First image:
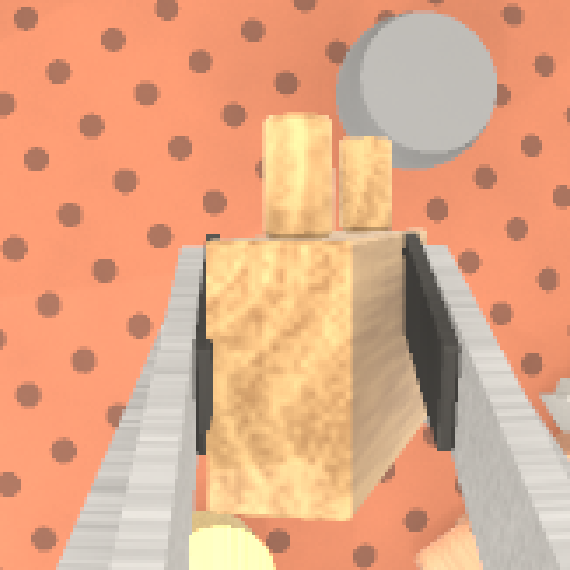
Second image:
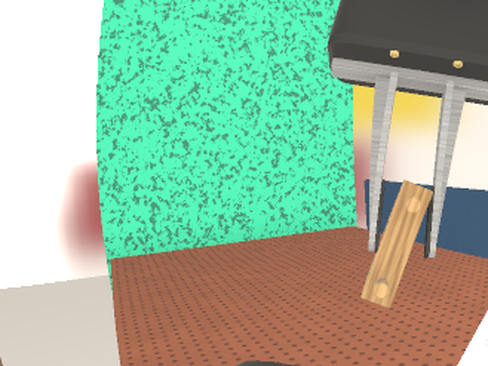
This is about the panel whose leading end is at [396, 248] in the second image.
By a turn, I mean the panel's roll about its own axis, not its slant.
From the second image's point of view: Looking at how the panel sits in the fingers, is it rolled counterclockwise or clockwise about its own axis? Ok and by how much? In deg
15° clockwise
